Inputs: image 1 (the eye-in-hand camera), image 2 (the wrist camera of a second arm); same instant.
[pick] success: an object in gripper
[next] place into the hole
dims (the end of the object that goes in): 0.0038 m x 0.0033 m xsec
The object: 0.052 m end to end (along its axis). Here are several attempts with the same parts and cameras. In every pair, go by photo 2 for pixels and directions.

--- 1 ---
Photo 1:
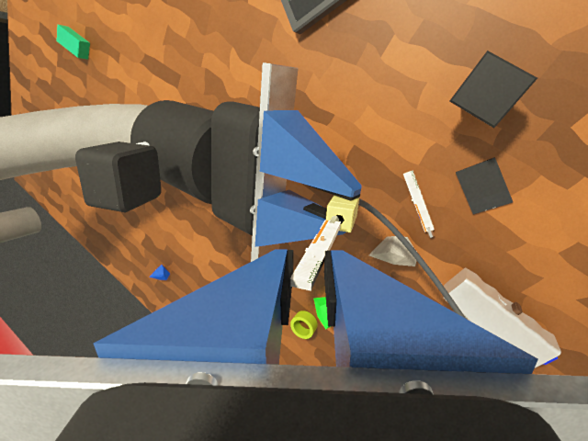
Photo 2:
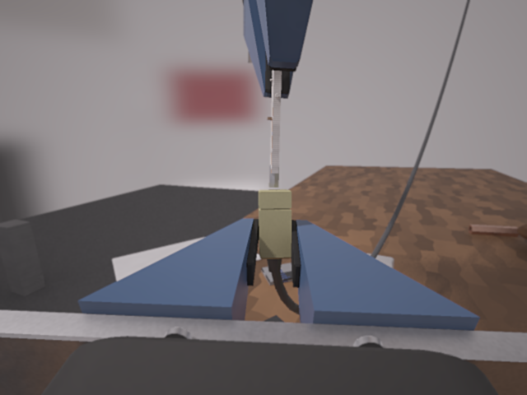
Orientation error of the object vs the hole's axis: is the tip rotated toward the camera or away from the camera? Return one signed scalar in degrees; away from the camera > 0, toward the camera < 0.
0.7

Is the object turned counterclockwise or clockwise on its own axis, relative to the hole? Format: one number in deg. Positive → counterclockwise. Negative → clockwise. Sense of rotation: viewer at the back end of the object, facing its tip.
1.6
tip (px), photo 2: [273, 187]
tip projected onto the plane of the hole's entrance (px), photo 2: [273, 190]

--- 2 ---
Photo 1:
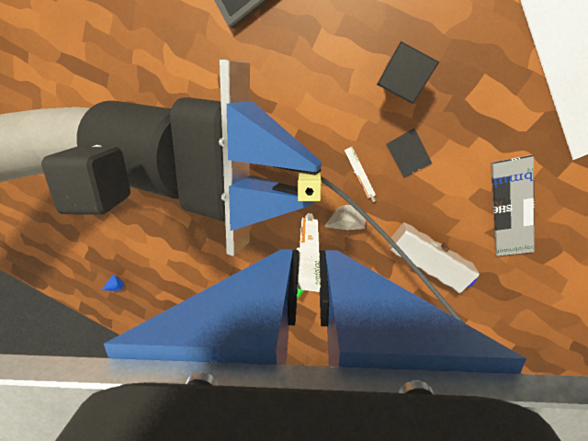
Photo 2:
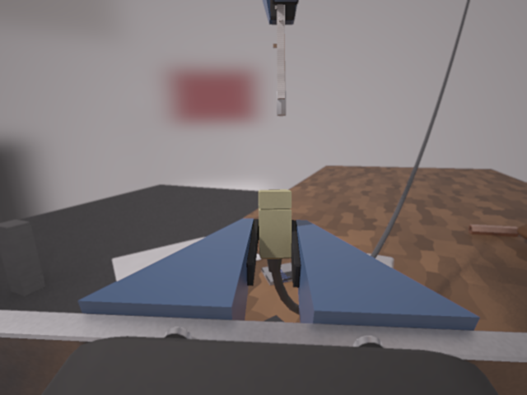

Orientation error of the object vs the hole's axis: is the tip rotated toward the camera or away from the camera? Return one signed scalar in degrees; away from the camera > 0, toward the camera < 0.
0.0
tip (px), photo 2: [281, 115]
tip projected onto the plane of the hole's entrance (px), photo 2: [281, 189]

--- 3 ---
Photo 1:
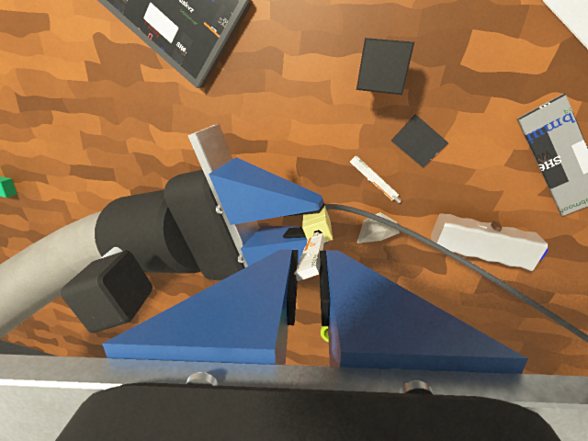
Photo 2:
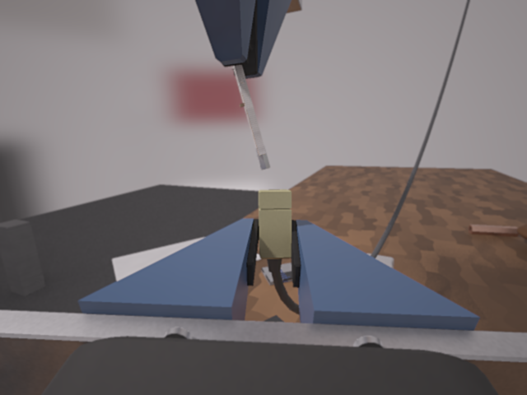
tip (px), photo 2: [265, 168]
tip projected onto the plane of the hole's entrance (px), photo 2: [266, 189]

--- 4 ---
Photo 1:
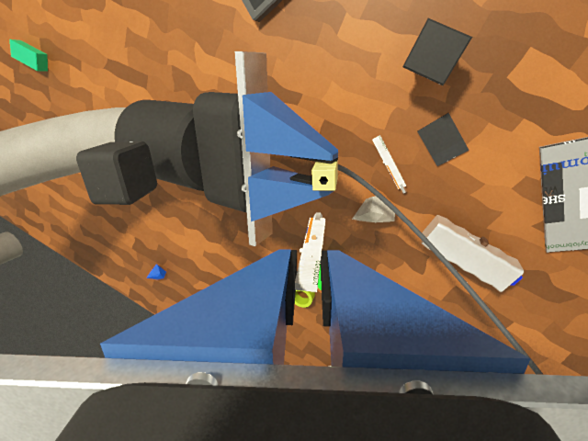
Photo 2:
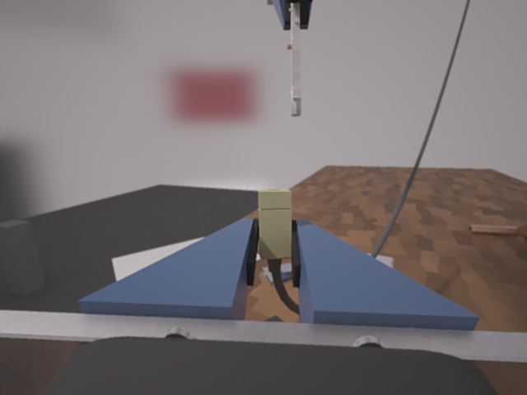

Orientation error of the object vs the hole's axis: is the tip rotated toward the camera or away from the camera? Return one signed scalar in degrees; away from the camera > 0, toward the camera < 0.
-2.3
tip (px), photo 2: [295, 115]
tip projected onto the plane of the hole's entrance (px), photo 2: [295, 189]

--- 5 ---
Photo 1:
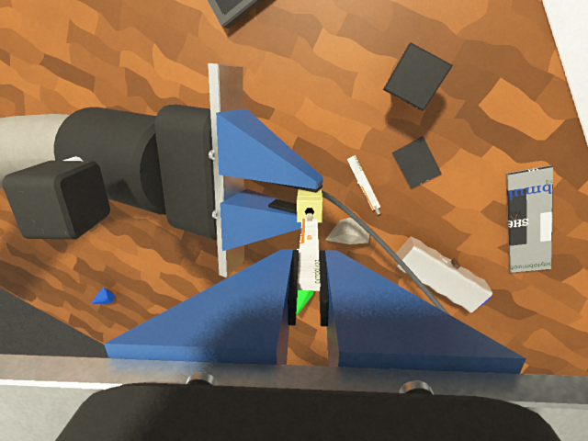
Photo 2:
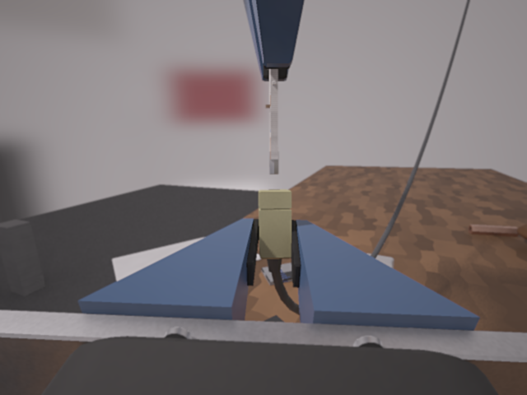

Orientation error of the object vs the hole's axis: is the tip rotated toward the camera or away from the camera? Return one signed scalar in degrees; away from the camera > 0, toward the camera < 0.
0.0
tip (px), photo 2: [273, 174]
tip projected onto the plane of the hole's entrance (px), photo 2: [274, 189]
